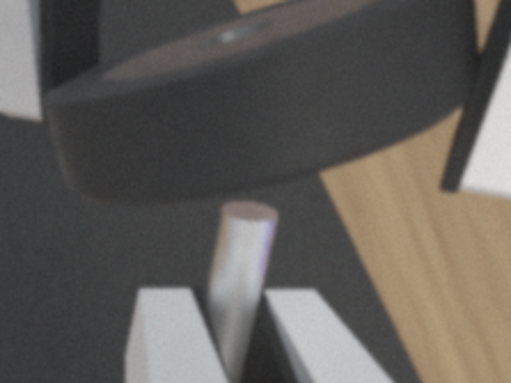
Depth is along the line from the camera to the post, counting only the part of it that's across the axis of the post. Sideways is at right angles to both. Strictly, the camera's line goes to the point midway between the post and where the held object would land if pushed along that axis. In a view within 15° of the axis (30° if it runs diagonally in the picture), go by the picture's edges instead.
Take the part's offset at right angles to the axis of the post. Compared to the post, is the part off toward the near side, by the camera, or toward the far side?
Toward the near side, 5.9 mm.
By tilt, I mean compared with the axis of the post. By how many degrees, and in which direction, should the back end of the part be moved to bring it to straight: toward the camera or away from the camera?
2°, toward the camera
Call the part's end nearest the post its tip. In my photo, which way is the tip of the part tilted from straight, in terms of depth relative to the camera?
Toward the camera
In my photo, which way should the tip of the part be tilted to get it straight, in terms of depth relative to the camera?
Away from the camera
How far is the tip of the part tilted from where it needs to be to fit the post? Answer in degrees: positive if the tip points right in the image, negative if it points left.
+21°
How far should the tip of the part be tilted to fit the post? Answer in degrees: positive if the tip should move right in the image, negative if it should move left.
-21°
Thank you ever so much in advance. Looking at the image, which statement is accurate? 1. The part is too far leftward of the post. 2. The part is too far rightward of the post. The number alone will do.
1
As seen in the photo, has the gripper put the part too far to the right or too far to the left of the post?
It has put it too far to the left.
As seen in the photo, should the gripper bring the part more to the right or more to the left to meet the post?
It should bring it more to the right.
